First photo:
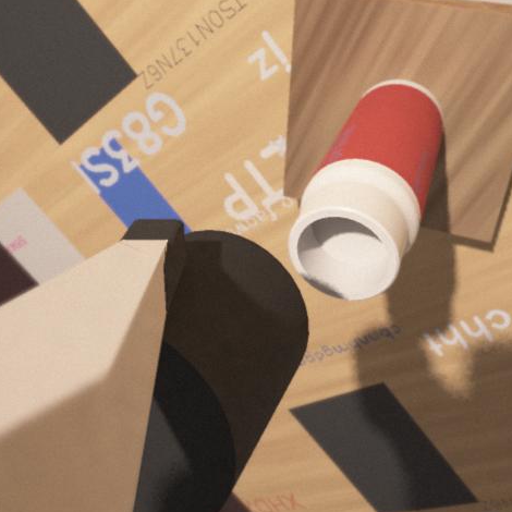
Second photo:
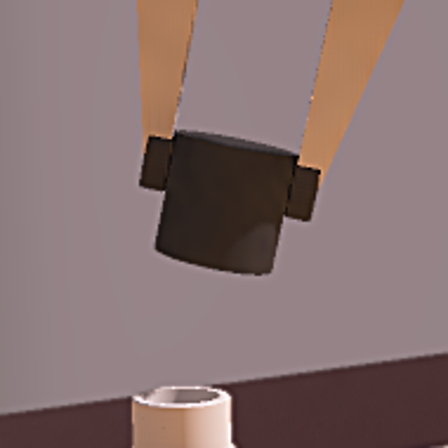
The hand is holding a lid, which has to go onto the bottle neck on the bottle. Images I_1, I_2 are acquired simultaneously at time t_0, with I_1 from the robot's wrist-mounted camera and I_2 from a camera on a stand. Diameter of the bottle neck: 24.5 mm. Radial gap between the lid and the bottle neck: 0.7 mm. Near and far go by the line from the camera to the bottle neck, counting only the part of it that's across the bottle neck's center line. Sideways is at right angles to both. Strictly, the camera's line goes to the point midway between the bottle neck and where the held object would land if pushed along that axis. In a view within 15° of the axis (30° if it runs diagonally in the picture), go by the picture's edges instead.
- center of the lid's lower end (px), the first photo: (222, 314)
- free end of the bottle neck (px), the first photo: (341, 256)
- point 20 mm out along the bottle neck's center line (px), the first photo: (315, 317)
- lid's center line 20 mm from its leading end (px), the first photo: (163, 380)
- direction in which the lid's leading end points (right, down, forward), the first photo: [0.33, -0.27, 0.90]
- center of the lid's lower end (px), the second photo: (212, 260)
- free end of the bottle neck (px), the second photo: (180, 395)
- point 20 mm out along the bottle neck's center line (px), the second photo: (177, 316)
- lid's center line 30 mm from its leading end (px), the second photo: (236, 145)
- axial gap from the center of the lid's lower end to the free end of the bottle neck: 32.6 mm
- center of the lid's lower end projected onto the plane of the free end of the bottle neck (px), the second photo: (216, 386)
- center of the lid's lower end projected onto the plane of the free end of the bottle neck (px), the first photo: (284, 216)

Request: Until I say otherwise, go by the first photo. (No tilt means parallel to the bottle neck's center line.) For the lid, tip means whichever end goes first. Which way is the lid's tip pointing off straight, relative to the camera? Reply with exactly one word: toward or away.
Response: away

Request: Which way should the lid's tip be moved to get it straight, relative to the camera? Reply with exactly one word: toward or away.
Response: toward

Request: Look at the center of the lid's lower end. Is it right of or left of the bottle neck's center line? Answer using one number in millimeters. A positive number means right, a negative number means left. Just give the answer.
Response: -14.9

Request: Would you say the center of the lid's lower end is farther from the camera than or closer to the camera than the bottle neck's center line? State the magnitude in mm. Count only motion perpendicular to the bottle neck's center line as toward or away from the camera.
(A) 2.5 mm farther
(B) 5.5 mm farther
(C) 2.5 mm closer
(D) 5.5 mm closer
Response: C

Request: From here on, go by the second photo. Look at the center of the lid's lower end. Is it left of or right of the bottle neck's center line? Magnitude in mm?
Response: right, 9.3 mm

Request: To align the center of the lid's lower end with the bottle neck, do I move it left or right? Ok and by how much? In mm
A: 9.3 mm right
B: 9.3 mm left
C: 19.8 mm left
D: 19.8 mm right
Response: B

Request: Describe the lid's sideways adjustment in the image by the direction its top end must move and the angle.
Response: Left, 13°
